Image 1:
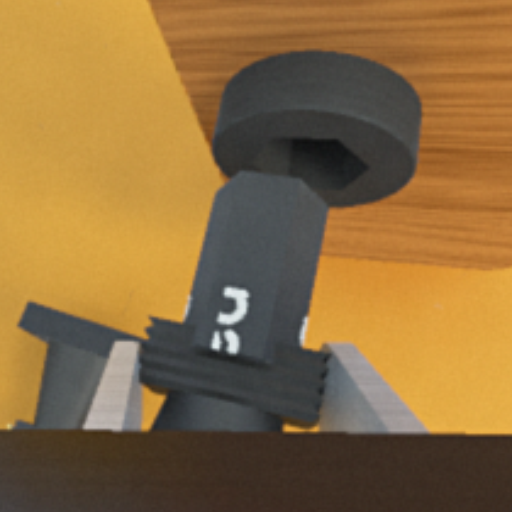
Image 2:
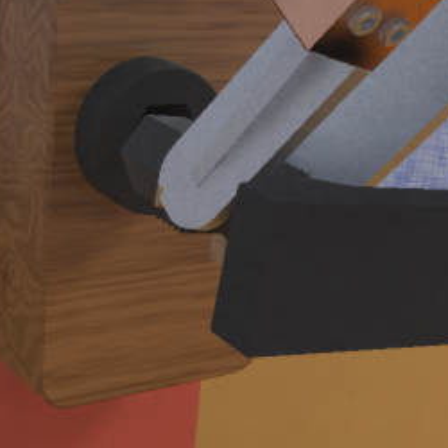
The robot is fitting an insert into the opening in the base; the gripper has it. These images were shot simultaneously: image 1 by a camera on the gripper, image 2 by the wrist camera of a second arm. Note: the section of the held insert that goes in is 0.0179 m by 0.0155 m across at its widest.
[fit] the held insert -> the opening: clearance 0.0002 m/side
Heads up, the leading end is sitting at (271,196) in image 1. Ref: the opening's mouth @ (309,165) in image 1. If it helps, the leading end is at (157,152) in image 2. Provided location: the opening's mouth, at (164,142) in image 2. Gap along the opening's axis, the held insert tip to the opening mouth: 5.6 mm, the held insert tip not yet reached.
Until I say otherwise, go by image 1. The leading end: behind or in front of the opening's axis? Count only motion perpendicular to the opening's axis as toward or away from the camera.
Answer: behind

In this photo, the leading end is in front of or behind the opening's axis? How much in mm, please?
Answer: behind, 1.1 mm

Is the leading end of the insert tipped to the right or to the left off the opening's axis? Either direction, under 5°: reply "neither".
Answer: neither

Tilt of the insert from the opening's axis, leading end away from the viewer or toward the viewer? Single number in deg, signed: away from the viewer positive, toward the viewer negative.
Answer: -1

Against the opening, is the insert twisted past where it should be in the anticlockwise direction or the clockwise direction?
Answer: clockwise

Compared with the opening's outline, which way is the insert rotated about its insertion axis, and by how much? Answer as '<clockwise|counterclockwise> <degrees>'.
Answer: clockwise 6
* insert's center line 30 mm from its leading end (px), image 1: (230,382)
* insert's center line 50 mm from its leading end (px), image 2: (302,234)
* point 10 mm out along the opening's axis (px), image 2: (191,155)
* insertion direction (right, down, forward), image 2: [-0.60, -0.36, 0.72]
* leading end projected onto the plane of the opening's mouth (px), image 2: (143,145)
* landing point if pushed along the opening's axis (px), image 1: (277,165)

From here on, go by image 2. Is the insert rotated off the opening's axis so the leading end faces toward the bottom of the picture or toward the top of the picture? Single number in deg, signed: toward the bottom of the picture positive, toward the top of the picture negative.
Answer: -1
